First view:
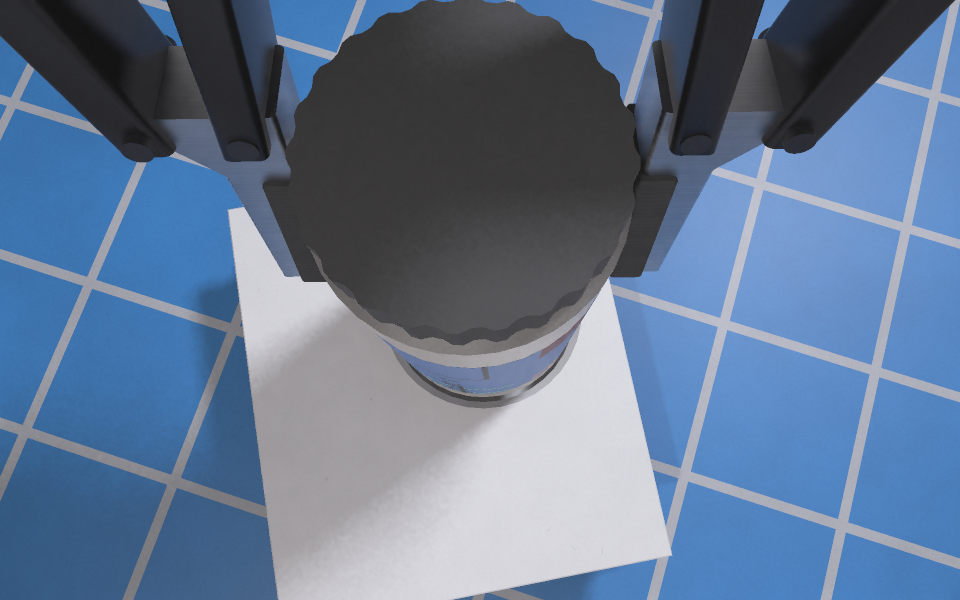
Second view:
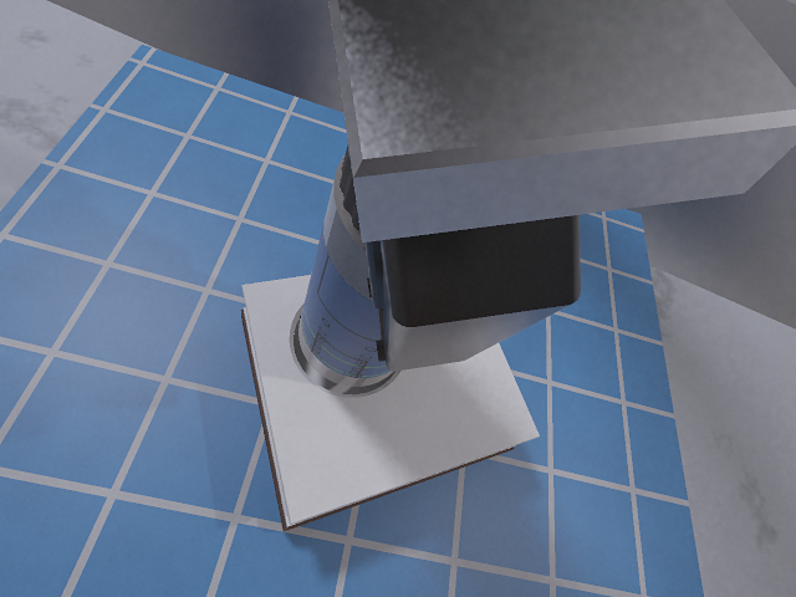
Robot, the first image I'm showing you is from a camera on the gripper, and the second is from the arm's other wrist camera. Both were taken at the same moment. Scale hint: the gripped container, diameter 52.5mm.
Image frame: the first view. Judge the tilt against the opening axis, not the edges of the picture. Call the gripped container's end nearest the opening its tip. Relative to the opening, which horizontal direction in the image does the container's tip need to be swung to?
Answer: Left
